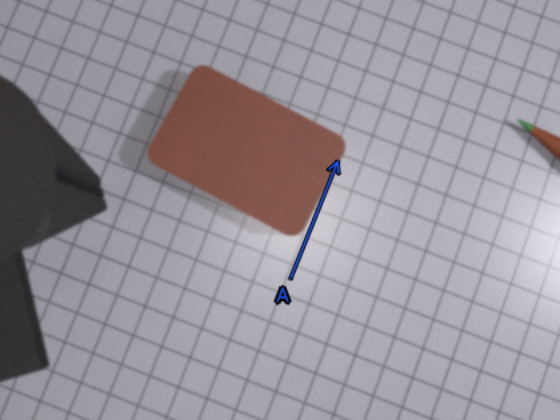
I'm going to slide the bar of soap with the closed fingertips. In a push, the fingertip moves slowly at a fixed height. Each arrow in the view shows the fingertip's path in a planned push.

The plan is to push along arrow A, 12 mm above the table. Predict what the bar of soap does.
It slides, and turns counterclockwise by about 40° (seen from above).

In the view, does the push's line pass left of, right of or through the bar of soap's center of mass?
Right of it

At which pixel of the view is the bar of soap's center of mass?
(249, 152)

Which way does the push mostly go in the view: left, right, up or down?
up

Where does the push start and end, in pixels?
From (290, 278) to (337, 161)
